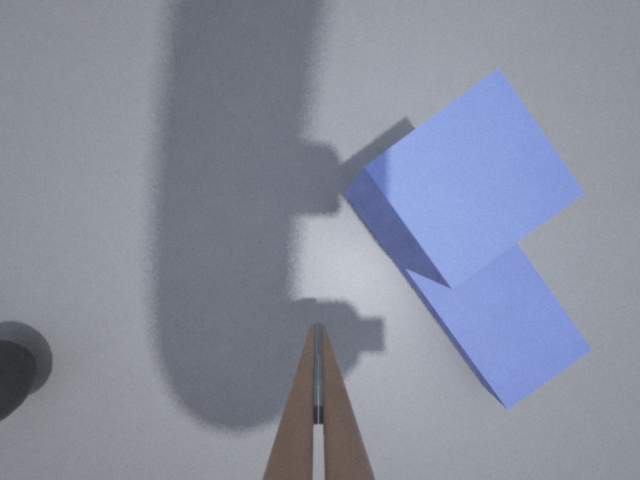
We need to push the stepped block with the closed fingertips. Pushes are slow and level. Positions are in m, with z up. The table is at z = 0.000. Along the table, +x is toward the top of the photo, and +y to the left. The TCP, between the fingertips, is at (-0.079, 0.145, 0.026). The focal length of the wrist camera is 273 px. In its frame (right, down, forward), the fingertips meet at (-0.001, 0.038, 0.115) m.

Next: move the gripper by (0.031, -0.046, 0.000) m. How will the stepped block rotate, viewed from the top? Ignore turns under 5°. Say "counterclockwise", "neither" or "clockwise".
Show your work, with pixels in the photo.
The push goes from (317, 329) to (427, 256).
In the photo, it goes mostly right.
The center of mass is at (453, 235).
The push's line passes through the center of mass.
Pushing right, through the center of mass, slides it with almost no turn.
Answer: neither
